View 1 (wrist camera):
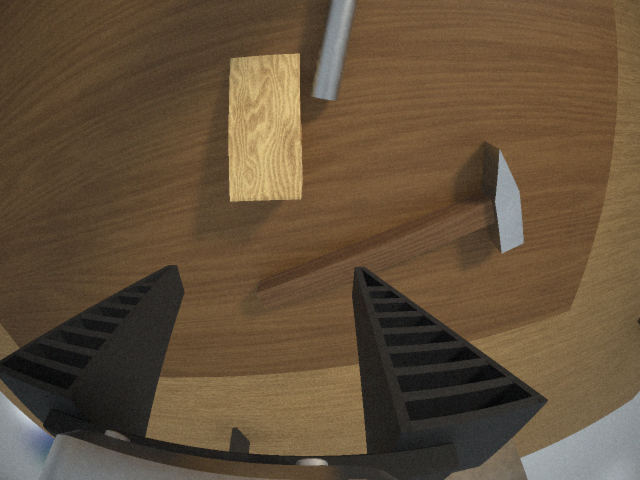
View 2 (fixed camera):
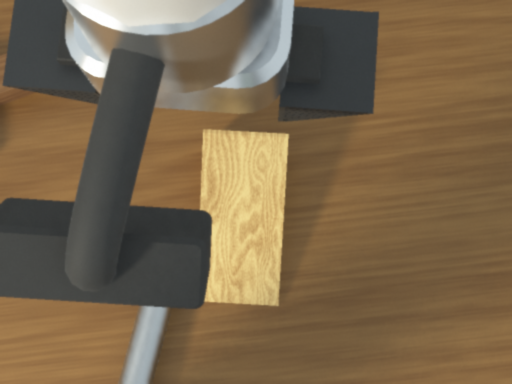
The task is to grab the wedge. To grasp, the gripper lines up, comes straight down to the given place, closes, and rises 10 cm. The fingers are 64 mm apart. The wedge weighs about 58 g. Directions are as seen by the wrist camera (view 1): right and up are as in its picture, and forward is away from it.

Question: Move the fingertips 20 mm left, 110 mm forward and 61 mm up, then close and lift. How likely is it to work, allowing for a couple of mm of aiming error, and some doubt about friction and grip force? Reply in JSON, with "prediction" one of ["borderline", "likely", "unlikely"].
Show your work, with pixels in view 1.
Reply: Open fingertips: [221, 176] and [307, 175]
Their height above the table: 16 mm
Way in: clear.
The fingers overlap it by 21 mm from their tips.
Width at the pads: 48 mm
Once gripped, the pads press on it head-on.
Weight: about 58 g
Center of mass: [266, 142], 25 mm horizontally from the middle of where it's gripped
The pads can hold that.
Answer: {"prediction": "likely"}
